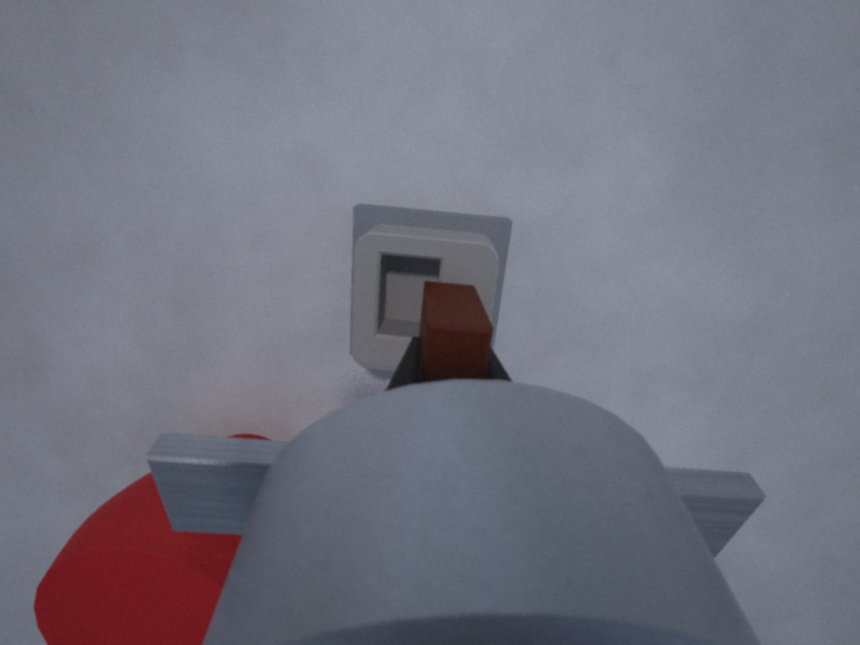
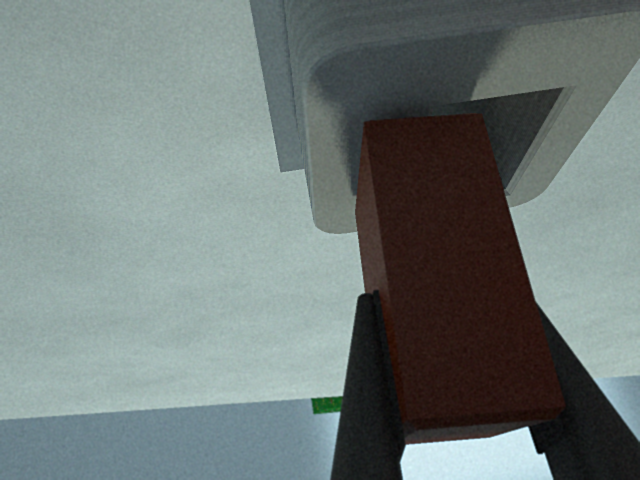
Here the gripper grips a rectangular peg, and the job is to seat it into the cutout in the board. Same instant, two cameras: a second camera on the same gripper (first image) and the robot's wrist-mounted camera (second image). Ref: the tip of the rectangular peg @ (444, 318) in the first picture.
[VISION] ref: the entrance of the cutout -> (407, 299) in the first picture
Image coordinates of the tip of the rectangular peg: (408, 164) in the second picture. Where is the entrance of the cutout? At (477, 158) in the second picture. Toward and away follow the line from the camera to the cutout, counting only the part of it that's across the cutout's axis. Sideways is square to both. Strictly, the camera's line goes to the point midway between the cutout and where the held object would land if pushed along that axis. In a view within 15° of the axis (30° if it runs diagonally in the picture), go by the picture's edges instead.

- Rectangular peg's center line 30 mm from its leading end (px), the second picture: (444, 353)
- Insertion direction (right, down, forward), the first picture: [0.05, -0.34, 0.94]
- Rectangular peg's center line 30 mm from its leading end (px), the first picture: (451, 356)

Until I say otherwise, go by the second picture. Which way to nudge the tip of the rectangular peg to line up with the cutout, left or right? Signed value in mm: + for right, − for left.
+11

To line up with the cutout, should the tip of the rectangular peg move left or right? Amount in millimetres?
Right, 11 mm
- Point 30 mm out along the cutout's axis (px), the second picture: (540, 329)
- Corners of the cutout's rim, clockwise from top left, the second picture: (435, 110), (567, 91), (507, 193), (409, 208)
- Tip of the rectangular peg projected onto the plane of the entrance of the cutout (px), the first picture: (445, 315)

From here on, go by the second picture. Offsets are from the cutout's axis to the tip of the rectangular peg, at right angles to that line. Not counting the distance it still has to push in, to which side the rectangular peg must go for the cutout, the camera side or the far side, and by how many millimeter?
To the far side, 9 mm.
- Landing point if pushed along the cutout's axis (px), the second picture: (405, 153)

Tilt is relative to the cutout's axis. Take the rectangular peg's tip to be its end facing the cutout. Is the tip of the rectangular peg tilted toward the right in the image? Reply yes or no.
yes

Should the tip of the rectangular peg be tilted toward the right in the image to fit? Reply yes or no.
no
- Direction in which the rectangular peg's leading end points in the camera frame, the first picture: [-0.03, -0.35, 0.94]
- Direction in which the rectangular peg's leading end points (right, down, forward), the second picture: [-0.08, -0.89, 0.45]
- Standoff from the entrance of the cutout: 2 mm
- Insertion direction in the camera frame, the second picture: [-0.16, -0.88, 0.44]
